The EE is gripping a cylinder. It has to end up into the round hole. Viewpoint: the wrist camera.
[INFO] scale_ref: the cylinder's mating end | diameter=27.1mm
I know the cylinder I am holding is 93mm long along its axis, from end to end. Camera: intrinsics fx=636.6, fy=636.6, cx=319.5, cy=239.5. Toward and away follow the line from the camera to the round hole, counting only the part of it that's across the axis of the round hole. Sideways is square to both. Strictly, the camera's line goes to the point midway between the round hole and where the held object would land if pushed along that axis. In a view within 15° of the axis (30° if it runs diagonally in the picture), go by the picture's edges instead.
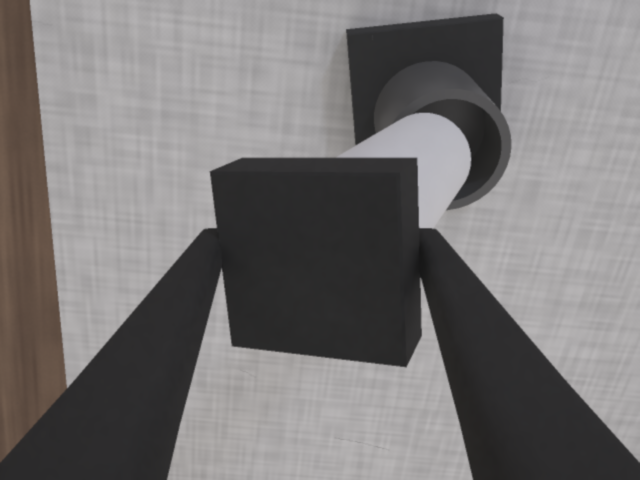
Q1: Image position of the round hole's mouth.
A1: (447, 152)

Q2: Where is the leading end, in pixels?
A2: (424, 159)

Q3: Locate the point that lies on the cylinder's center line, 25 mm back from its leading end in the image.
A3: (403, 178)

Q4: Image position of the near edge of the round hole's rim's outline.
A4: (425, 105)

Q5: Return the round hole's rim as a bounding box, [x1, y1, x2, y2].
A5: [393, 99, 501, 201]

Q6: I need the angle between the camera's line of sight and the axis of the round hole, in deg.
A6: 22

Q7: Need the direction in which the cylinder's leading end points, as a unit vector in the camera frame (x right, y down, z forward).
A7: [0.36, -0.31, 0.88]

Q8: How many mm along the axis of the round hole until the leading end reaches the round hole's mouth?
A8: 5.3 mm

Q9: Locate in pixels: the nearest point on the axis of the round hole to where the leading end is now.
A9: (450, 158)

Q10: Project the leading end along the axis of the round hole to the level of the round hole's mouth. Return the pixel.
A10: (421, 153)

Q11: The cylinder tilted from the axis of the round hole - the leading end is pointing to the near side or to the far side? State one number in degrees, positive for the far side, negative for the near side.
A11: 17

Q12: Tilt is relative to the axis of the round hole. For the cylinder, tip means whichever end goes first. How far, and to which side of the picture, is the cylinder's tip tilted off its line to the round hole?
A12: 15° to the right

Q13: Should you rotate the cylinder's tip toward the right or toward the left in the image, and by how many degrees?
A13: Toward the left, 15°
